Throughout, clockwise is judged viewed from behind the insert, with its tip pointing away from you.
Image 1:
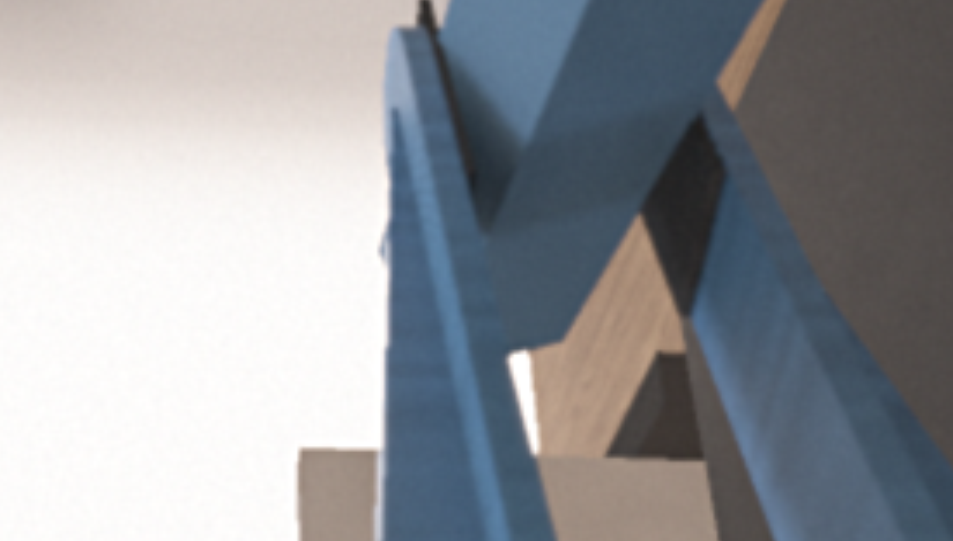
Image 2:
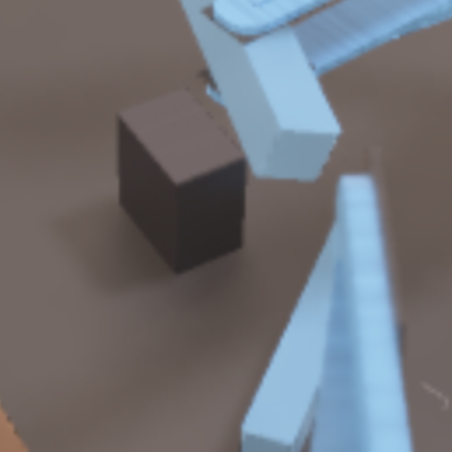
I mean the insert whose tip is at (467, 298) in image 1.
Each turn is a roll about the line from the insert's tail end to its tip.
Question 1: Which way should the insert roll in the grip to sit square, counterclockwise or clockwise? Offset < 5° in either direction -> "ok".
Clockwise
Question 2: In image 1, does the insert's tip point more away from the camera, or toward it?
Away
